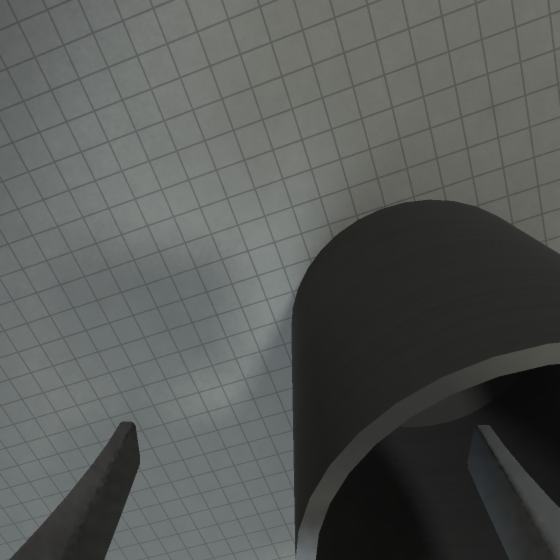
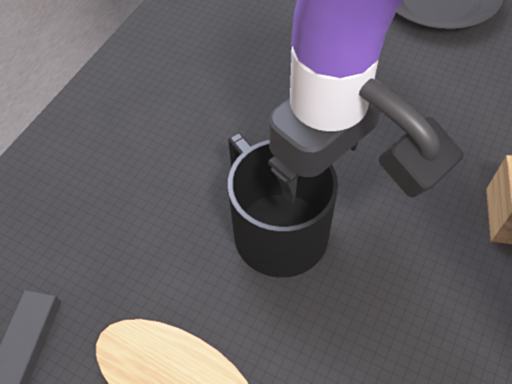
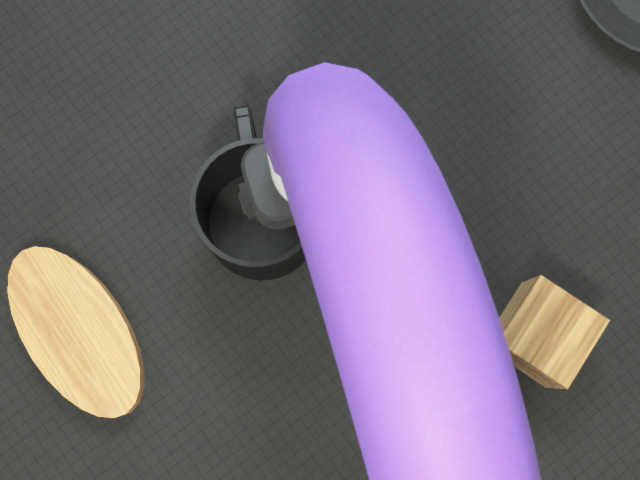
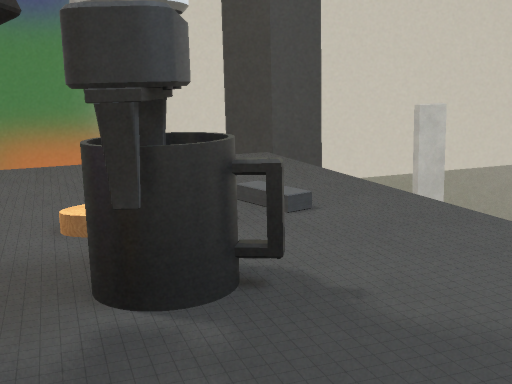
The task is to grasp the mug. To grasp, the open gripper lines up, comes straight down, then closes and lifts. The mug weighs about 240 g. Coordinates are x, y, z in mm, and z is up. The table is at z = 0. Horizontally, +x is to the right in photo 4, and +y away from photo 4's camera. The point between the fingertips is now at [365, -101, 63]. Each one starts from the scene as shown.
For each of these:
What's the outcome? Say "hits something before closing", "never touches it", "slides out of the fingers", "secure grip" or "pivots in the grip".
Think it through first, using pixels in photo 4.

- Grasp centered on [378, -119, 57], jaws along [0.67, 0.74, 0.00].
Open fingertips: [96, 227] and [215, 200]
Their height above the table: 57 mm
Way in: a finger hits the mug at [212, 142].
Answer: hits something before closing

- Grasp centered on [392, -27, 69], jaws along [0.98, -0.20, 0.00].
Open fingertips: [152, 161] and [263, 161]
Their height above the table: 69 mm
Way in: a finger hits the mug at [149, 133].
Answer: hits something before closing
